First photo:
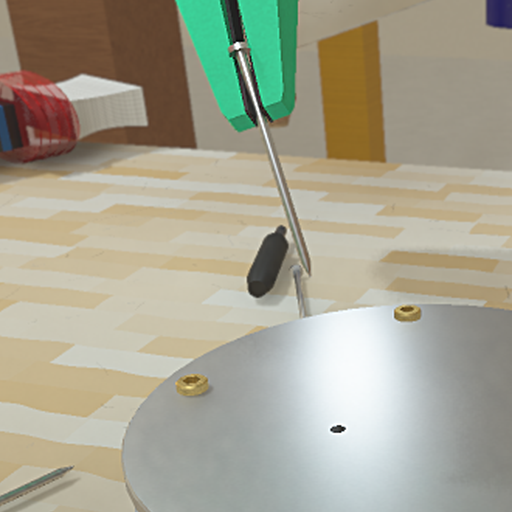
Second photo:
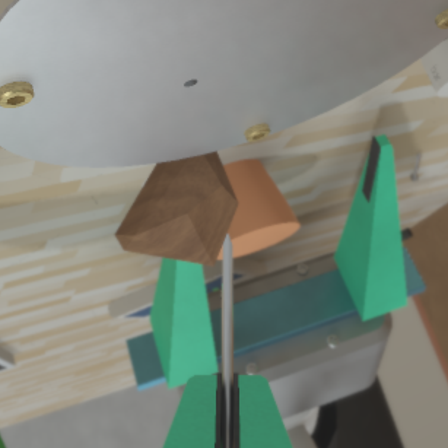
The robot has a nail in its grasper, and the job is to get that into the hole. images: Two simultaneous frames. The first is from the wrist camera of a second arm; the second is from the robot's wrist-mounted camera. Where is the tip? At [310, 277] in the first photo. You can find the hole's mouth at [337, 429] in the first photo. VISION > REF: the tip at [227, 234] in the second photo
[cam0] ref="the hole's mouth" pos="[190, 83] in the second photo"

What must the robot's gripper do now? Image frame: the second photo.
Swing the nail's tail end 14° right and 31° away from the camera, pivoting on its tip. Shift the nail 2.3 mm right. Then push it straight in.
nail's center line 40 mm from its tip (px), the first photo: [240, 54]
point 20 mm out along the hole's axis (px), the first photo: [328, 329]
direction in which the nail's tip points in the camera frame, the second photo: [0.00, -0.56, 0.83]
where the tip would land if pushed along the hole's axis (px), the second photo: [179, 86]
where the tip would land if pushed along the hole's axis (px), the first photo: [325, 429]
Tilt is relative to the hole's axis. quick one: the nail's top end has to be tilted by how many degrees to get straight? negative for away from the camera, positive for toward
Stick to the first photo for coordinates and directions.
+32°
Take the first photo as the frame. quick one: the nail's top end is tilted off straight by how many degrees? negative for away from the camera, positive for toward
-32°
